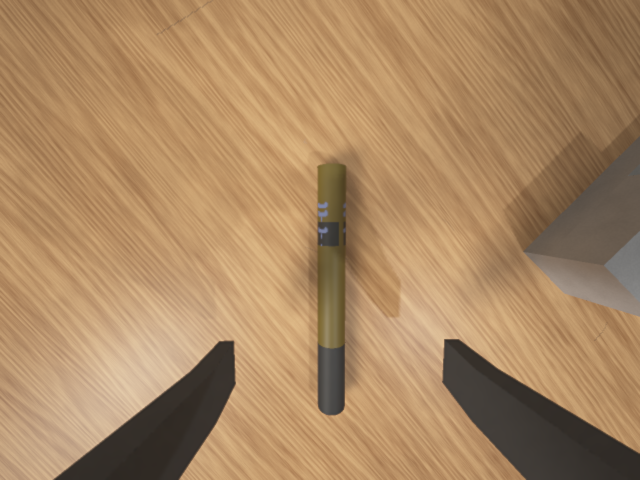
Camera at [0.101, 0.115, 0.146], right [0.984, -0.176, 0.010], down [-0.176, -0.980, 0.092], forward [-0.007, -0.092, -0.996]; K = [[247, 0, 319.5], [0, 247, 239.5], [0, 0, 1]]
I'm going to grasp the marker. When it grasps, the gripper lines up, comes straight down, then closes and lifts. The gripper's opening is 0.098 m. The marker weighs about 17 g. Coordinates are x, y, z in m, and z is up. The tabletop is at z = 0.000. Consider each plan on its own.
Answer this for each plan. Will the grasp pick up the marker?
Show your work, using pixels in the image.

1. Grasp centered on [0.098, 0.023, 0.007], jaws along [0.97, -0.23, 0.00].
Open fingertips: [258, 367] and [422, 374]
Their height above the table: 0.007 m
Way in: clear.
The fingers overlap it by 0.009 m from their tips.
Width at the pads: 0.017 m
Once gripped, the pads press on it head-on.
Weight: about 17 g
Center of mass: [331, 291], 0.048 m horizontally from the middle of where it's gripped
The pads can hold that.
Answer: Yes.

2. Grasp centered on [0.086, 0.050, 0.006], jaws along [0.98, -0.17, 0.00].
Open fingertips: [230, 331] and [395, 329]
Their height above the table: 0.006 m
Way in: clear.
The fingers overlap it by 0.010 m from their tips.
Width at the pads: 0.018 m
Once gripped, the pads press on it head-on.
Weight: about 17 g
Center of mass: [331, 291], 0.026 m horizontally from the middle of where it's gripped
The pads can hold that.
Answer: Yes.

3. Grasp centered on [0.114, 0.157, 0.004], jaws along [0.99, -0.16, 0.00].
Open fingertips: [239, 141] and [414, 139]
Their height above the table: 0.004 m
Way in: clear.
Between the pads: nothing. They close 0.004 m to the side of it.
Answer: No.
